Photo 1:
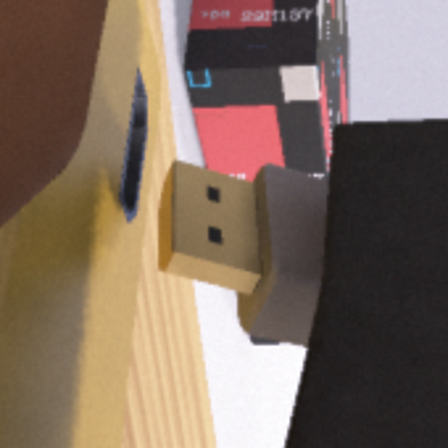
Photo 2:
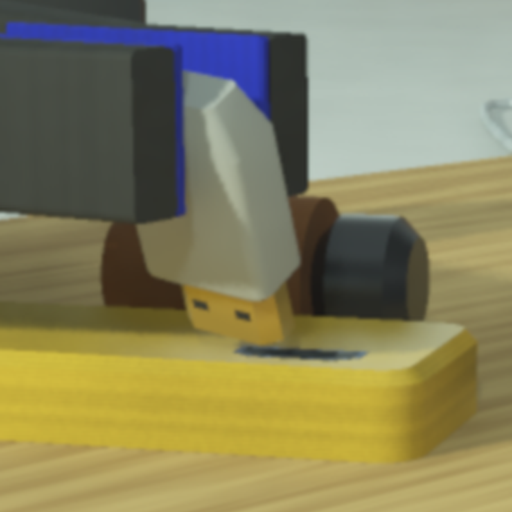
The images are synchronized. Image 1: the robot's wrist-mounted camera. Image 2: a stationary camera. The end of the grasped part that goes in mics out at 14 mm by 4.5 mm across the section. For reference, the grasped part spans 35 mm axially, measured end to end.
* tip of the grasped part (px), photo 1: (164, 219)
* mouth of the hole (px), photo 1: (135, 150)
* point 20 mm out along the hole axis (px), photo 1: (336, 143)
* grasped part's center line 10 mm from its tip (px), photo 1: (260, 246)
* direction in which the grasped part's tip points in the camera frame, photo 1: [-0.90, -0.29, -0.34]
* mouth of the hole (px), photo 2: (298, 354)
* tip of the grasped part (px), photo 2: (238, 327)
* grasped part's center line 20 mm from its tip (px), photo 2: (207, 193)
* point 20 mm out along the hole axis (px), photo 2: (297, 191)
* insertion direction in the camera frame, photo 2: [-0.01, 0.97, 0.23]
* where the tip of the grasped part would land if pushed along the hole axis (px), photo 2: (238, 353)
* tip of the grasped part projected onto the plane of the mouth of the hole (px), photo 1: (131, 220)

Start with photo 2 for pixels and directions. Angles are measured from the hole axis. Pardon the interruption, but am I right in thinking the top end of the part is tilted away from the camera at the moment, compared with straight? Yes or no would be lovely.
No

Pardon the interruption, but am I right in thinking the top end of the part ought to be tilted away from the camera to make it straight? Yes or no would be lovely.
Yes

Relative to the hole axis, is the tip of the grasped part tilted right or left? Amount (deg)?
9.5° right

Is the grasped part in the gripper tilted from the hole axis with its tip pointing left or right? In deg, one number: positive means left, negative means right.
-9.5

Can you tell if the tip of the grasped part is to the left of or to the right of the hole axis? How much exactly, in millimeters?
7.4 mm left

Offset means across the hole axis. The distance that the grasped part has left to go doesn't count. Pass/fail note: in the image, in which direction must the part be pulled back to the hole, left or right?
Right

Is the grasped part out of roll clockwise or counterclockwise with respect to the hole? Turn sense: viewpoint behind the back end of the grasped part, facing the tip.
clockwise

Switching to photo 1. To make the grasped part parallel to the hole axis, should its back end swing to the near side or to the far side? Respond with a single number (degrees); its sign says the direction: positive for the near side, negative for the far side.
+23.5

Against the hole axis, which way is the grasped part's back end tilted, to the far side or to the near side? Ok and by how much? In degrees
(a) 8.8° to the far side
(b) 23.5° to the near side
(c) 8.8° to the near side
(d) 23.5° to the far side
d
